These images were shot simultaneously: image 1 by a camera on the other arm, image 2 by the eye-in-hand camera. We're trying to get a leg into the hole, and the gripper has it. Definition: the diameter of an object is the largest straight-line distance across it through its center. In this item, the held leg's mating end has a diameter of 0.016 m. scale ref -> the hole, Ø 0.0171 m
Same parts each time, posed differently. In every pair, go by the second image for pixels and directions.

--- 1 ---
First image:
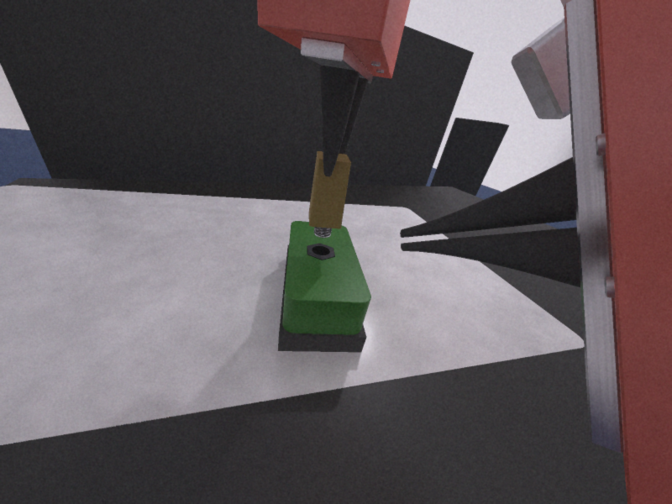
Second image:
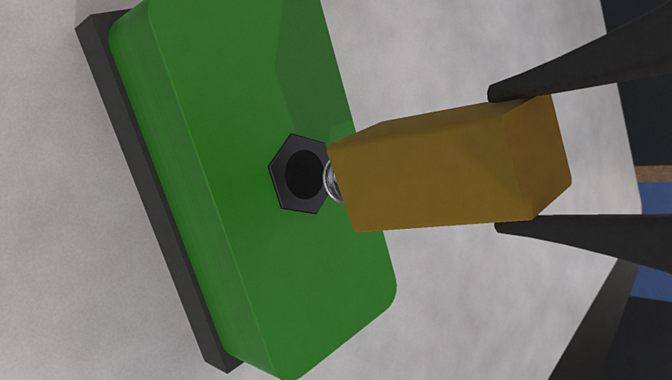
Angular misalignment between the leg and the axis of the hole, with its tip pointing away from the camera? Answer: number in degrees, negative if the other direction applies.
0.5

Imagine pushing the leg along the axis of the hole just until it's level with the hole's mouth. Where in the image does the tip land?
(308, 179)

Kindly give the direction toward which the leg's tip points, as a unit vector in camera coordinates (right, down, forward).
[-0.65, 0.07, 0.76]

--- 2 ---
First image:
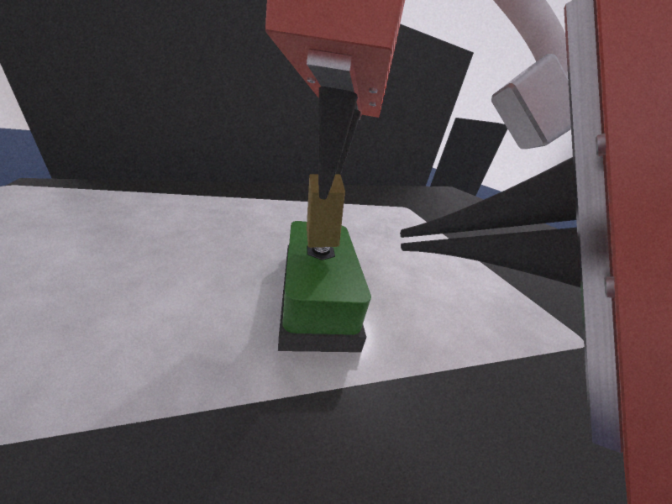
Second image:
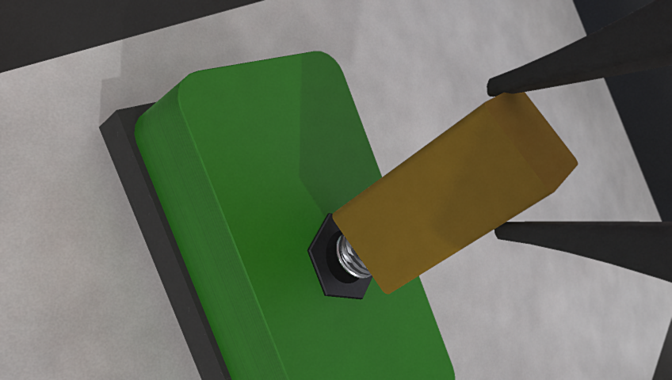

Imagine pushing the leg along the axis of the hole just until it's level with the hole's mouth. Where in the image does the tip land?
(346, 256)

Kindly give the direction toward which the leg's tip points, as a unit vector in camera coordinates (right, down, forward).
[-0.57, 0.49, 0.66]

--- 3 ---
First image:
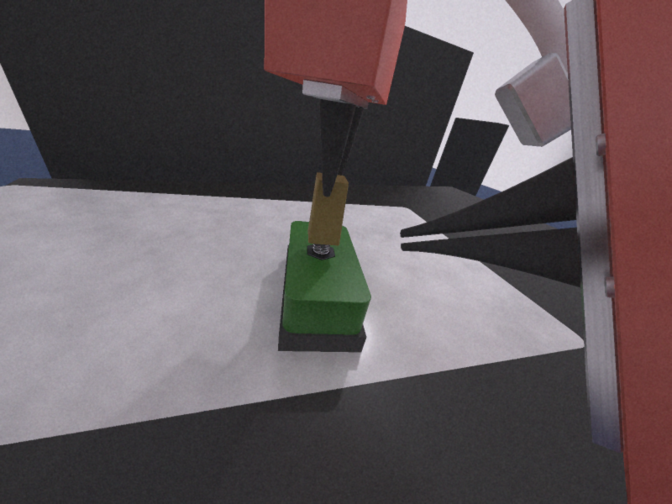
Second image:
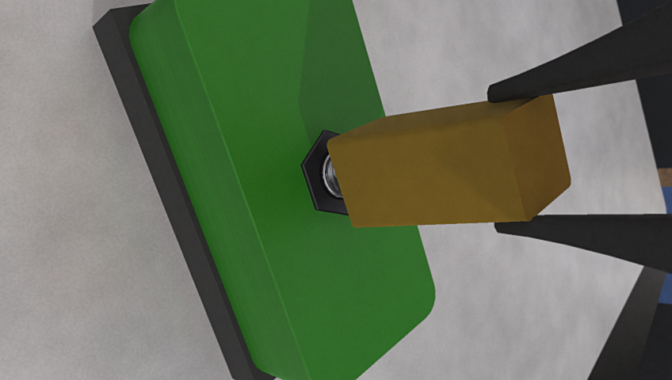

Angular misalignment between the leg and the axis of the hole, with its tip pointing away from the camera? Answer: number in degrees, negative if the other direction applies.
0.0

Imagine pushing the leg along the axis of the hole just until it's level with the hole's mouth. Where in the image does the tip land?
(339, 173)

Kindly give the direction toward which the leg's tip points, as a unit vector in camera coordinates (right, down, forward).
[-0.65, 0.04, 0.76]

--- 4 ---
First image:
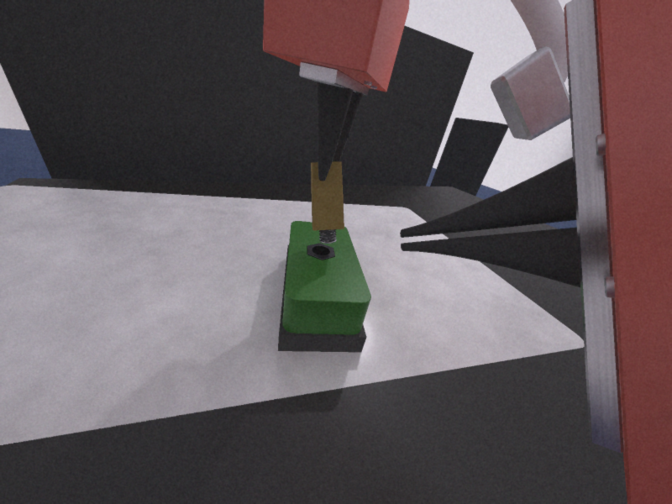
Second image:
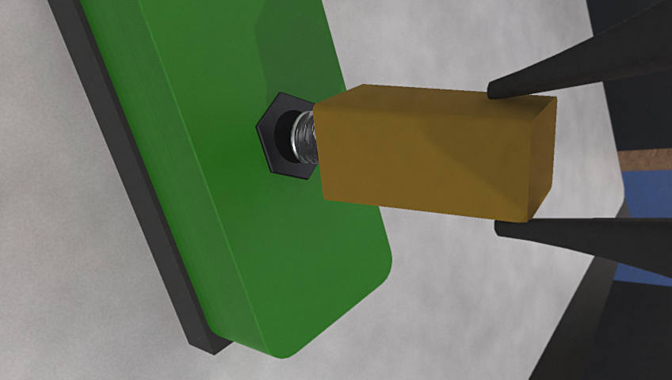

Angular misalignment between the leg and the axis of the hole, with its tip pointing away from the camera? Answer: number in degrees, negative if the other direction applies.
-11.4

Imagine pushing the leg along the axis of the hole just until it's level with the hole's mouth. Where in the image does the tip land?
(283, 139)

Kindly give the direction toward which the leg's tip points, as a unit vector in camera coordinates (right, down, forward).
[-0.83, -0.13, 0.55]
